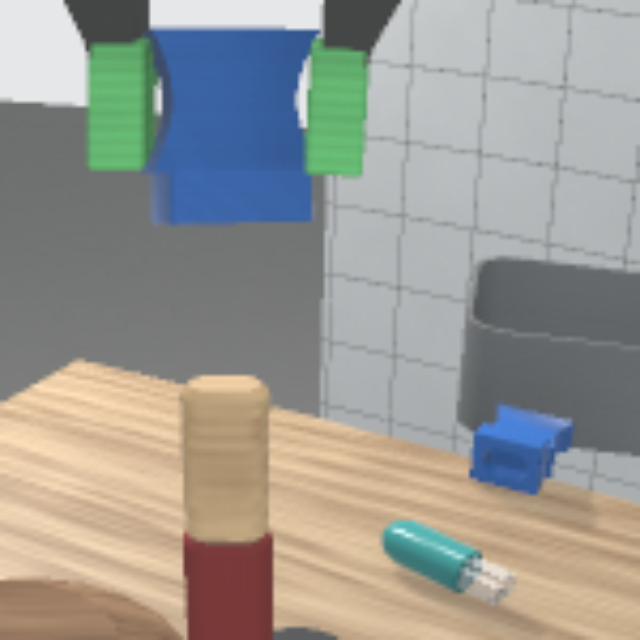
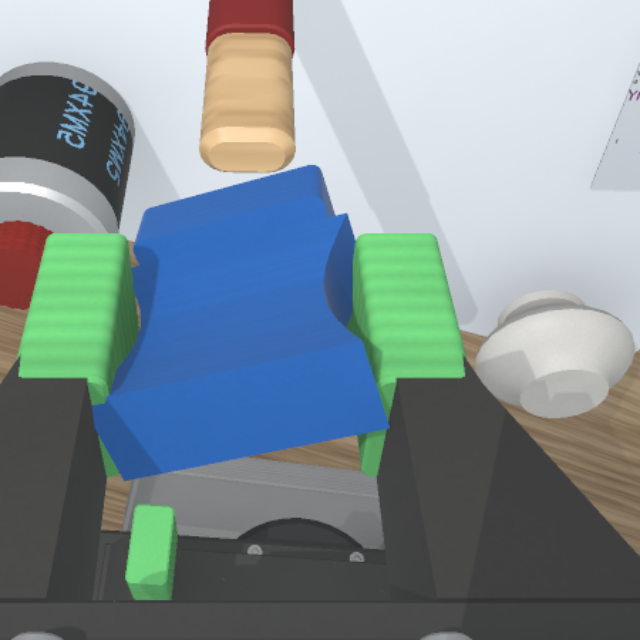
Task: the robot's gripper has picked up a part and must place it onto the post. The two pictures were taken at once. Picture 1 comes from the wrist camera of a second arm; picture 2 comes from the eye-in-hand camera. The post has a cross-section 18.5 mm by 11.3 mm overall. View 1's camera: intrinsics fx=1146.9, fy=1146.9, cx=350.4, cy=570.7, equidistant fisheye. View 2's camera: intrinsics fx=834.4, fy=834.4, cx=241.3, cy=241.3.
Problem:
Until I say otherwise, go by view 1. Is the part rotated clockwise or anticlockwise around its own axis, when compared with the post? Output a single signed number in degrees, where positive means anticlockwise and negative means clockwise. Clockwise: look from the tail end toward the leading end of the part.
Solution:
19
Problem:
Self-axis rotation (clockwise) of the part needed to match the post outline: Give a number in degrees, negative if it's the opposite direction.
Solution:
19
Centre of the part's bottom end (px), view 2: (249, 243)
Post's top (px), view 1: (224, 383)
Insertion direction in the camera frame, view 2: [0.02, -0.72, 0.70]
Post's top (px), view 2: (247, 157)
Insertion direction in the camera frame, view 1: [-0.04, 0.83, 0.55]
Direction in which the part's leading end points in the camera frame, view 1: [0.00, 0.94, 0.33]
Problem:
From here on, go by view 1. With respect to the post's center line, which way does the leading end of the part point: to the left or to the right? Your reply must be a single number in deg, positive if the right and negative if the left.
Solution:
1
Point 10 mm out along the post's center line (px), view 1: (224, 337)
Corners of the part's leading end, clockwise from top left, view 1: (151, 222), (282, 218), (314, 221), (172, 225)
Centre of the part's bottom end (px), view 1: (230, 221)
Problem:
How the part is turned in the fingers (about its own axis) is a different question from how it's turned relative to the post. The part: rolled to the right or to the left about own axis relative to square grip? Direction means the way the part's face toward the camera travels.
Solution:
Right
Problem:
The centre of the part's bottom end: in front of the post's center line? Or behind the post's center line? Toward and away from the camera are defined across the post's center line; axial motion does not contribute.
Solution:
Behind
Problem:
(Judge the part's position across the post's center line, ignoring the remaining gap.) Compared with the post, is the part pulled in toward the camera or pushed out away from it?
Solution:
Pushed out
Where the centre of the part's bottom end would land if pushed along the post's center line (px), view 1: (231, 365)
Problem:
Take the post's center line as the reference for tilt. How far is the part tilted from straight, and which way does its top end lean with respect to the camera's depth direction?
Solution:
14 degrees, top end away from the camera
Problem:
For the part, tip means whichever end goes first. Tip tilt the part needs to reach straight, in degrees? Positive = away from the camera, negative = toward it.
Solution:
+14°
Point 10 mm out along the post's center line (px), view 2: (246, 192)
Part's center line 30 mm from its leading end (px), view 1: (229, 73)
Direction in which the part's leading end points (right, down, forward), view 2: [0.05, -0.52, 0.85]
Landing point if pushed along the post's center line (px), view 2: (251, 118)
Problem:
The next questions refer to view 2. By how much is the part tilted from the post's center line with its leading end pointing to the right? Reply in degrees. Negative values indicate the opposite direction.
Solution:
2
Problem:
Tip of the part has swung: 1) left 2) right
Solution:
2
